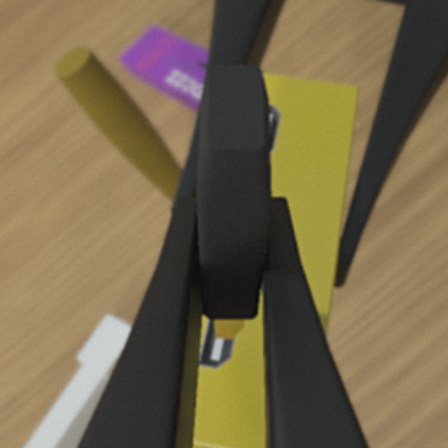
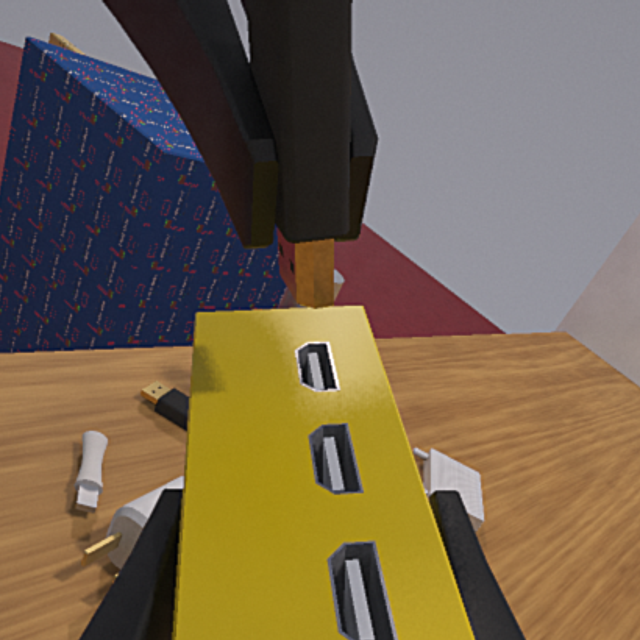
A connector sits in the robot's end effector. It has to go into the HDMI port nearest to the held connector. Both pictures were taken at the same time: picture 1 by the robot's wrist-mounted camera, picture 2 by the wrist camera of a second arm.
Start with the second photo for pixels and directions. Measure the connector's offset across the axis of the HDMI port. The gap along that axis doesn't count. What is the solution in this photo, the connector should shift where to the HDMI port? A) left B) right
B

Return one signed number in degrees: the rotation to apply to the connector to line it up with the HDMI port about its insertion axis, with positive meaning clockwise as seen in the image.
10

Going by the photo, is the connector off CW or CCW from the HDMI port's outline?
It's off 10° CCW.

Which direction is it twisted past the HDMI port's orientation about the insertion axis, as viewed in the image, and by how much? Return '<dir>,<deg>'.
counterclockwise,10
